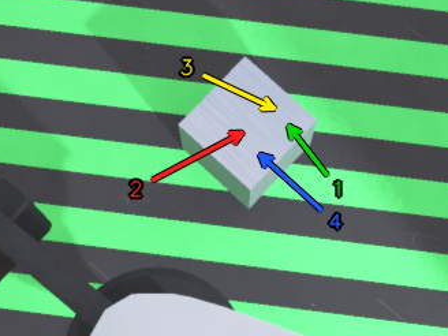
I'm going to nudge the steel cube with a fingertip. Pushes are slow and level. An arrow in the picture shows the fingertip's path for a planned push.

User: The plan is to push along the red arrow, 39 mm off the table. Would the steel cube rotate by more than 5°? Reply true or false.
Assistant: false
